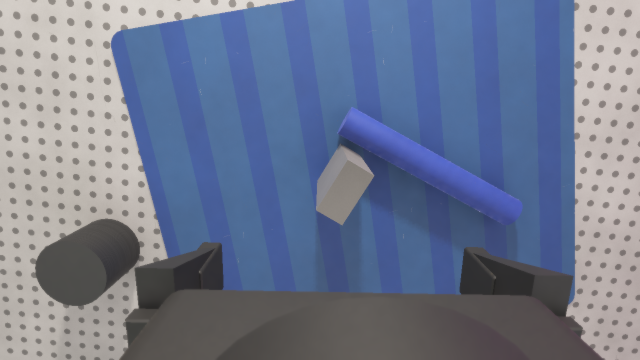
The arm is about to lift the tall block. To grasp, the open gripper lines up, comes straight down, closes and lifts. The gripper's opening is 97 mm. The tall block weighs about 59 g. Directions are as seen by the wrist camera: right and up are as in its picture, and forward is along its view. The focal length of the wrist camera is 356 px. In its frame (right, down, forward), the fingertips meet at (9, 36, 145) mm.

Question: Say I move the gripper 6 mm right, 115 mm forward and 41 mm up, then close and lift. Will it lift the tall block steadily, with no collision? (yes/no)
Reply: yes
